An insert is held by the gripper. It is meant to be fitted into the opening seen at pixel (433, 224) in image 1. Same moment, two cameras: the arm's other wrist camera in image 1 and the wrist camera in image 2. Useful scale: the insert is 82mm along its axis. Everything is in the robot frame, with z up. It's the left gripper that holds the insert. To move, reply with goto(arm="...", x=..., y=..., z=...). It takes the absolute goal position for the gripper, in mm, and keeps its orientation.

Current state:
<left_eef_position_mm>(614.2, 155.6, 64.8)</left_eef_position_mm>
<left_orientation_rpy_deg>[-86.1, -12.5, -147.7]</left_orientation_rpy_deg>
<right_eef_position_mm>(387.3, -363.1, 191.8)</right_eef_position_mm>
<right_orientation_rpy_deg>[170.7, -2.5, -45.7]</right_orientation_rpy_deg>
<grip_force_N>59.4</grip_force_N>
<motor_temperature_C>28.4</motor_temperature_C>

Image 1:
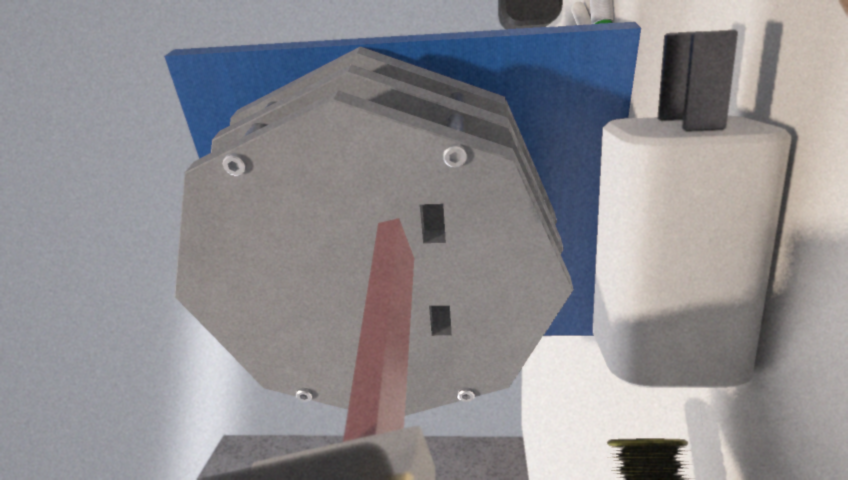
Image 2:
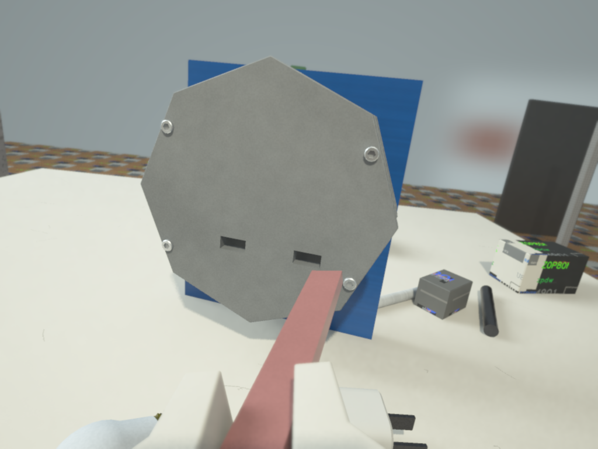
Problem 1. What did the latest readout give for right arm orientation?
[170.7, -2.5, -45.7]
